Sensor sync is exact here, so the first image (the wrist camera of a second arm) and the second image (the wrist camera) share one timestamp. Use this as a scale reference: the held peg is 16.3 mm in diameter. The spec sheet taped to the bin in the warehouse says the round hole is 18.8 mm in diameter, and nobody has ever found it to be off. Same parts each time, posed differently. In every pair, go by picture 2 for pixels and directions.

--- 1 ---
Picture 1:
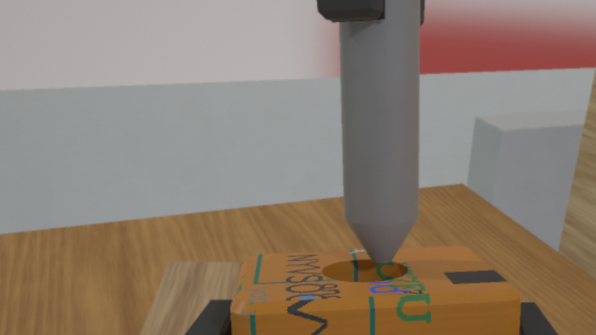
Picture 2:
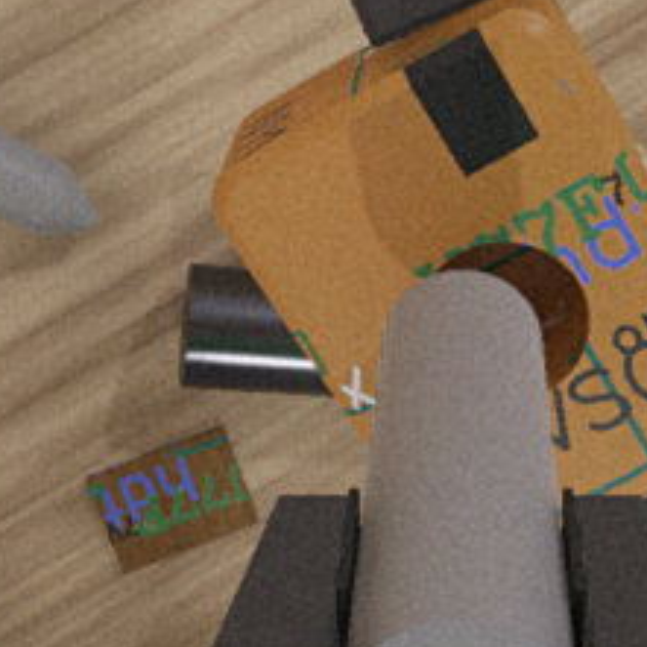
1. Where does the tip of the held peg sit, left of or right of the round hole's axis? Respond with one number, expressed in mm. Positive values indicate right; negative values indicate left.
-4

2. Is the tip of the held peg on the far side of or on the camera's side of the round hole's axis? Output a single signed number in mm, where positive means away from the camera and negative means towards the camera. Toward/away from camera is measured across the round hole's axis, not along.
-2

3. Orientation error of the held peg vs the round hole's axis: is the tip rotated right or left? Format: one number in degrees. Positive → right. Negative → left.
0
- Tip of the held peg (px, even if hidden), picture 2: [462, 309]

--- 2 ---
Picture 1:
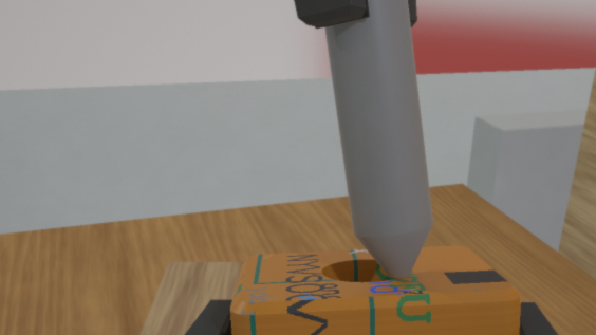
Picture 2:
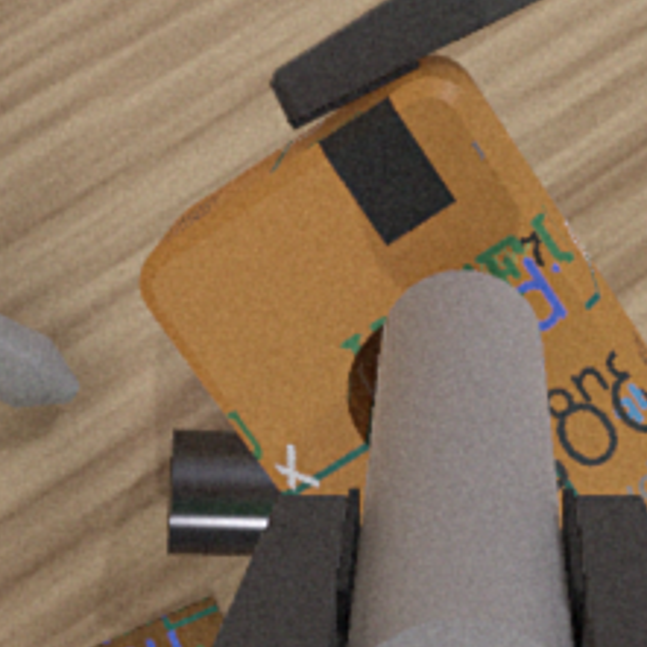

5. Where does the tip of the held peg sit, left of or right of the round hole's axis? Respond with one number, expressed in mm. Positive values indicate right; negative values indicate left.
3

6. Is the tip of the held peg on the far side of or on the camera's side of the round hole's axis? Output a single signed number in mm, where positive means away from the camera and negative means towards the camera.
-10

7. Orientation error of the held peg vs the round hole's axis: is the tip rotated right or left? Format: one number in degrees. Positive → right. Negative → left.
0
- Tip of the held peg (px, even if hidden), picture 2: [462, 309]

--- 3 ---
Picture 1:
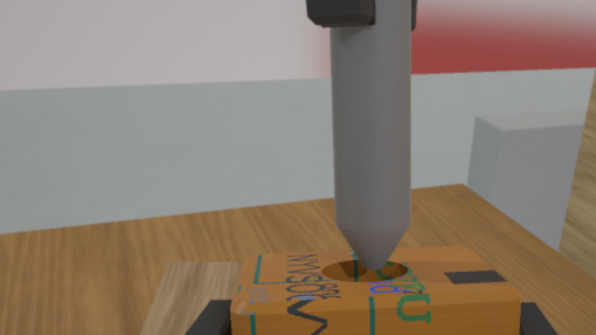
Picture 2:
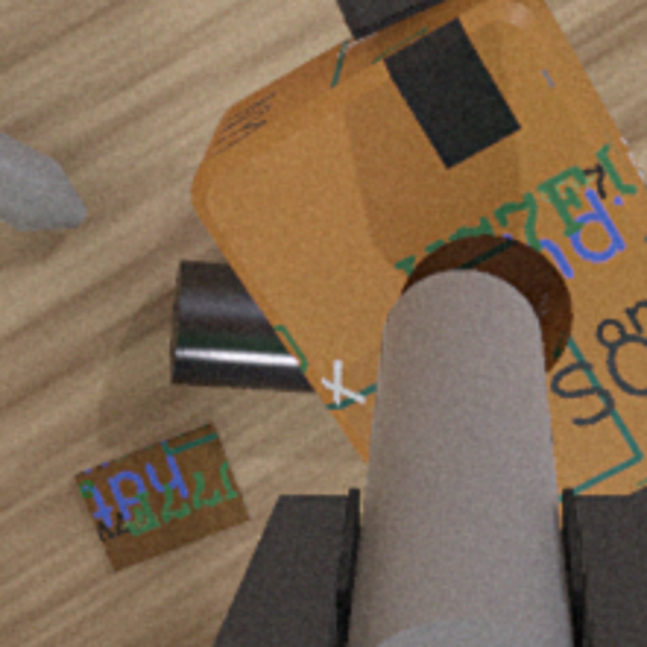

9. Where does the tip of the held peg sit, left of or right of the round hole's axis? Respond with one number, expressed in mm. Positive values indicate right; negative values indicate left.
-2

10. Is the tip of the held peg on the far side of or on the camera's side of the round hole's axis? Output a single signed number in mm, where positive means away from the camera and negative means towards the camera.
-1

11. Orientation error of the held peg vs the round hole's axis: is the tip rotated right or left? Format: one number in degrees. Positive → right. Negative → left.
0
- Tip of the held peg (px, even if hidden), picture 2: [462, 309]

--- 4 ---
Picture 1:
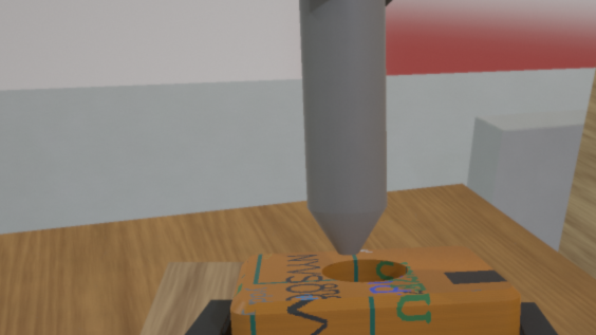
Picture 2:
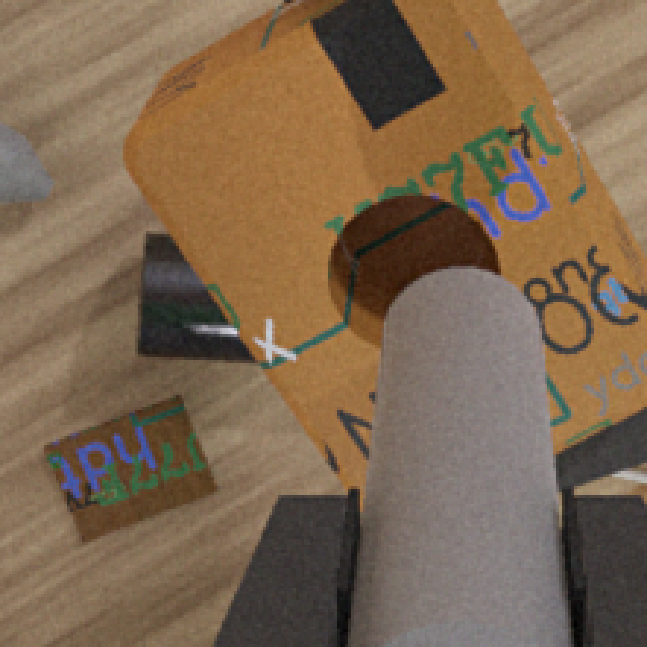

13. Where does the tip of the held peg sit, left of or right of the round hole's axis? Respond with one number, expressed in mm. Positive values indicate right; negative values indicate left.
5

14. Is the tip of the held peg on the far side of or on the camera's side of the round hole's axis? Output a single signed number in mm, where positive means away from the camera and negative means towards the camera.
1

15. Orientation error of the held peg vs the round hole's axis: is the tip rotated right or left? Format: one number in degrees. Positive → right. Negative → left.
0
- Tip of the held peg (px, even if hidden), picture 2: [462, 305]

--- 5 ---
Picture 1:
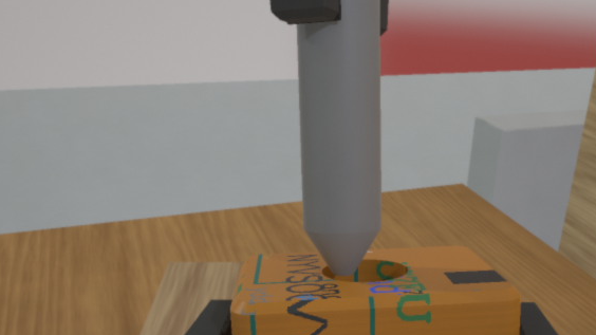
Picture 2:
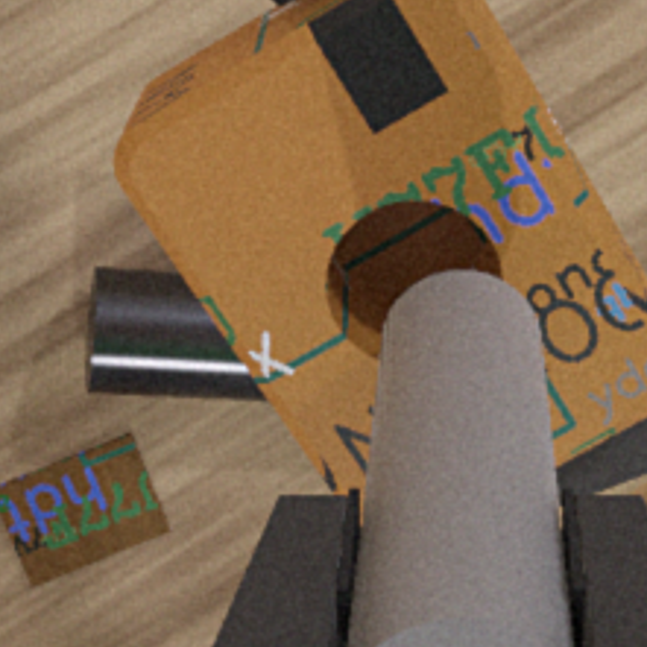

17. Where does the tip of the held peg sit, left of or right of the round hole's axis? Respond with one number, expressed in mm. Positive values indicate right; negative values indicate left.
5

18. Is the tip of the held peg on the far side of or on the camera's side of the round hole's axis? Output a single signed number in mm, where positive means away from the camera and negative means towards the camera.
3

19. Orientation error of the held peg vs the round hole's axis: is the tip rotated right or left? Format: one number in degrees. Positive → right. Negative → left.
3
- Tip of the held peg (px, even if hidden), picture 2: [462, 309]

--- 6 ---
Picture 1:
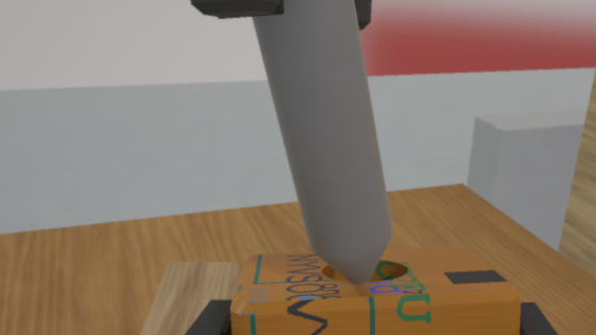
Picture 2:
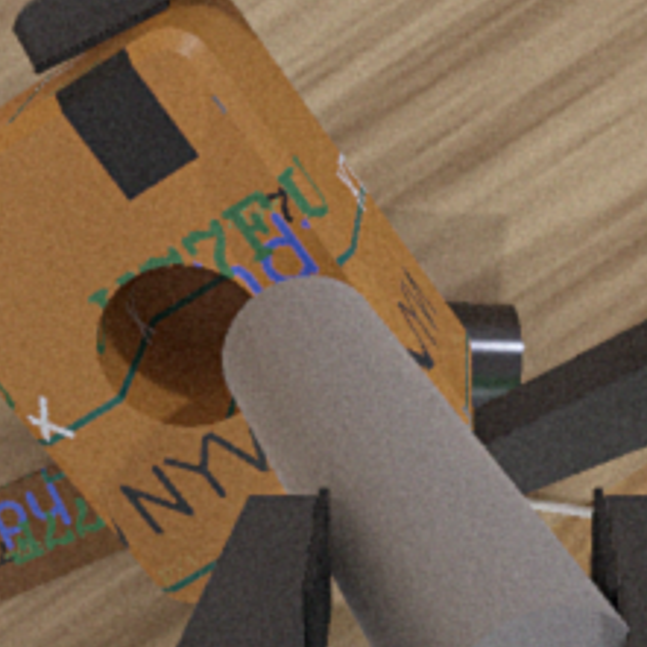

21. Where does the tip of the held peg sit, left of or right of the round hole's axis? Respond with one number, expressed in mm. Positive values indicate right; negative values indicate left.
8

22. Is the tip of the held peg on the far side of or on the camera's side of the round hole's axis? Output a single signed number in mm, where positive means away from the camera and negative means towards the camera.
-7

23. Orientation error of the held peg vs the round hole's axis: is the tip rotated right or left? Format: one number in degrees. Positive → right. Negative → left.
-18
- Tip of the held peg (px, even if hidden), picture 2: [279, 316]
